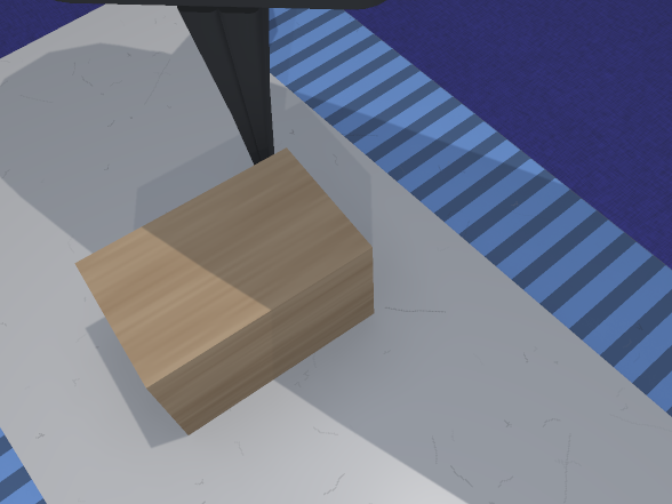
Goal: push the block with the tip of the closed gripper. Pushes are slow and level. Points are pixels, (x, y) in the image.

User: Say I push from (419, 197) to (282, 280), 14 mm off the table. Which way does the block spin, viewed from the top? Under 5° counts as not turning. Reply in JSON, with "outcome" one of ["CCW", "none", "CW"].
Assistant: {"outcome": "none"}
